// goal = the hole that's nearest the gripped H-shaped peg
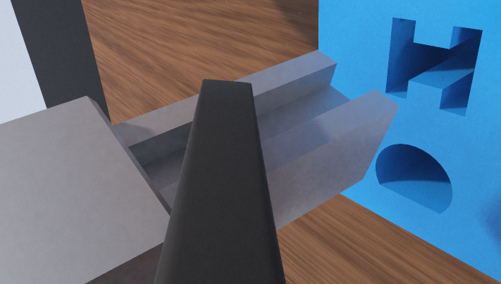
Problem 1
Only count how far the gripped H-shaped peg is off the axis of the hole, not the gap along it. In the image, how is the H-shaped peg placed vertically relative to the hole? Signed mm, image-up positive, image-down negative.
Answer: -0.7 mm
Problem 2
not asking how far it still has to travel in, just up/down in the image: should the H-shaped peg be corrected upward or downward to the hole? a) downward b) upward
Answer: b
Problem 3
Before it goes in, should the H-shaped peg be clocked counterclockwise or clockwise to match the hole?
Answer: counterclockwise
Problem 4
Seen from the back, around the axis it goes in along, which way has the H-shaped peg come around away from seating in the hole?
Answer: Clockwise
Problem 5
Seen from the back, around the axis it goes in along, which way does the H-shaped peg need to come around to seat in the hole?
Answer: Counterclockwise
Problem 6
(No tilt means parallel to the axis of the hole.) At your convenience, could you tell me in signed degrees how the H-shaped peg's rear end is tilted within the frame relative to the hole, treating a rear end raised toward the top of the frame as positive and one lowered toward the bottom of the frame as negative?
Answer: +2°
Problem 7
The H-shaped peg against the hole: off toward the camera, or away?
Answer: toward the camera
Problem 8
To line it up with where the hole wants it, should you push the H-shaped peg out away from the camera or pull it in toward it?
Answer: Push out
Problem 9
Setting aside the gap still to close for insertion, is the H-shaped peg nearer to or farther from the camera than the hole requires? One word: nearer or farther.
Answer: nearer
